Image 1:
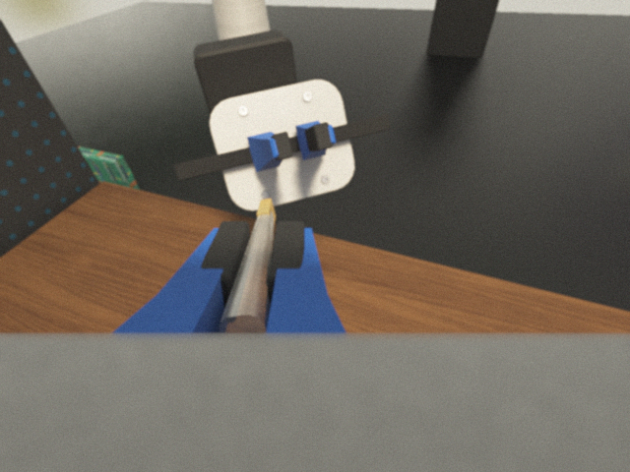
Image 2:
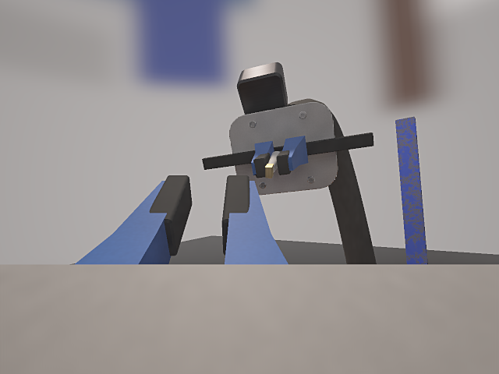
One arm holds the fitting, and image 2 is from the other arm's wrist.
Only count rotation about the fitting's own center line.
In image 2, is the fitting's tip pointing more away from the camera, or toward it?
toward
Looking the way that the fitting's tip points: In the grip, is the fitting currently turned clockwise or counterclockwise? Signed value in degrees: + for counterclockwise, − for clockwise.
9.4
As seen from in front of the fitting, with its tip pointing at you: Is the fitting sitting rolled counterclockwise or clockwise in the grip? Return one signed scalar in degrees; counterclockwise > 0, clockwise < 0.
-9.4
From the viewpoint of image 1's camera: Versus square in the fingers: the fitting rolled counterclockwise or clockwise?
counterclockwise
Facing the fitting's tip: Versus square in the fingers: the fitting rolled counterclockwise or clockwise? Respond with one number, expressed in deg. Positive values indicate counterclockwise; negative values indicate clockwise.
-9.4
